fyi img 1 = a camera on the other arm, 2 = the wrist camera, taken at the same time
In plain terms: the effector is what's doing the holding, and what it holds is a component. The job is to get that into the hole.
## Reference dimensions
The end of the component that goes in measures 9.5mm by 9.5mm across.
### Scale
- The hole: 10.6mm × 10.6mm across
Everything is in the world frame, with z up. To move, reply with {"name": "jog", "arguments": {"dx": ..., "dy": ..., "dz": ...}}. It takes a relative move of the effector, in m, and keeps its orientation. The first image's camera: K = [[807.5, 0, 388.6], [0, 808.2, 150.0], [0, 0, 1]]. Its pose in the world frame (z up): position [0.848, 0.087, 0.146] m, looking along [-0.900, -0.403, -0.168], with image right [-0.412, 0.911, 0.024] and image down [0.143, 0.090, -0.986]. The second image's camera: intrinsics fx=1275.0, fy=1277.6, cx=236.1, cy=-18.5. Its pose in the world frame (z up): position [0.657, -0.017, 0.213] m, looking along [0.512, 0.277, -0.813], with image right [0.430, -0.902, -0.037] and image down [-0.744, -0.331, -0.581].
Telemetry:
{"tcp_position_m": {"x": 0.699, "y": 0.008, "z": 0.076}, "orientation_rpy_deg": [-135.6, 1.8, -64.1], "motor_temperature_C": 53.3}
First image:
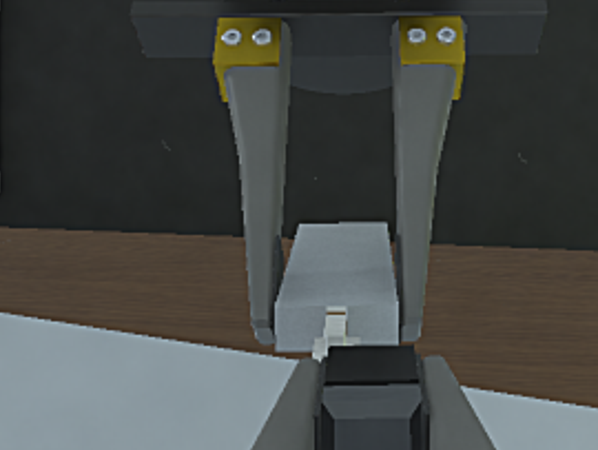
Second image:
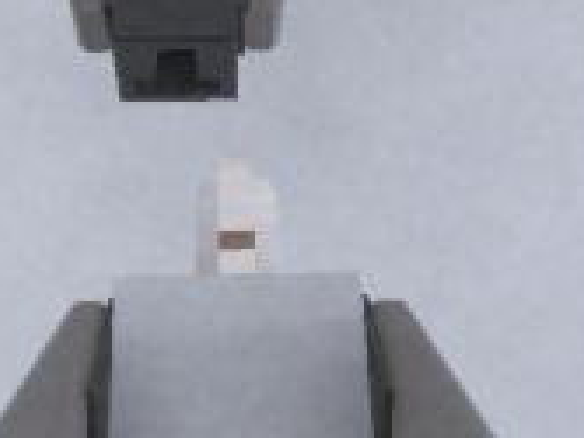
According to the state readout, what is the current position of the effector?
{"x": 0.699, "y": 0.008, "z": 0.076}
